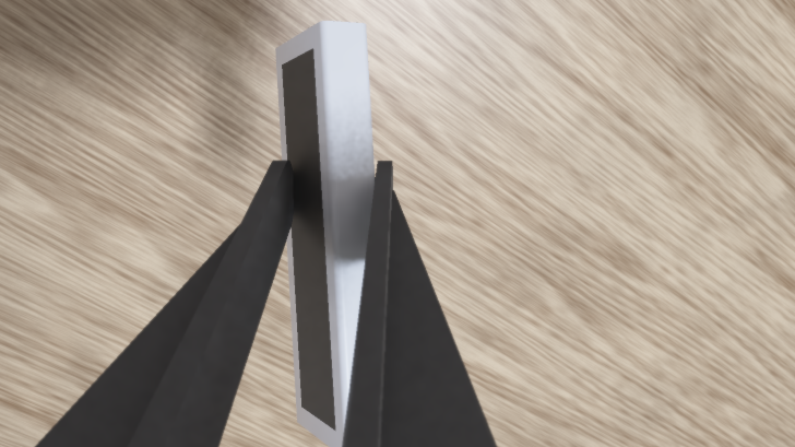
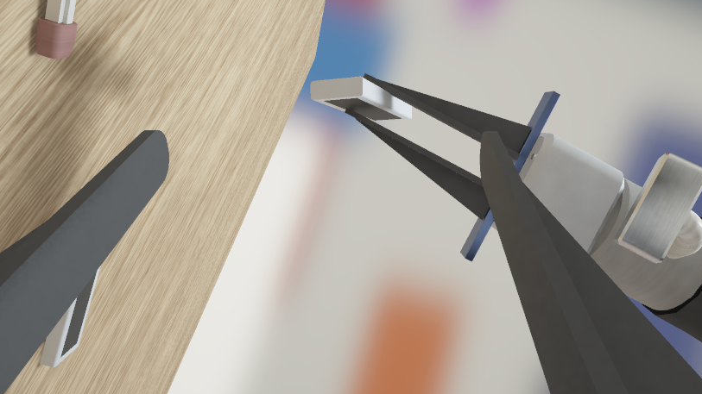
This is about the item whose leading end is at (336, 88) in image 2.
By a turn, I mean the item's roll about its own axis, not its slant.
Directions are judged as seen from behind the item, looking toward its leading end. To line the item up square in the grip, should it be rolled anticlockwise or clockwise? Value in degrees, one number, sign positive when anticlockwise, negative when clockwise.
29

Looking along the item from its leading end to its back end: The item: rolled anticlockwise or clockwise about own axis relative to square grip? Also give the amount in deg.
29° anticlockwise
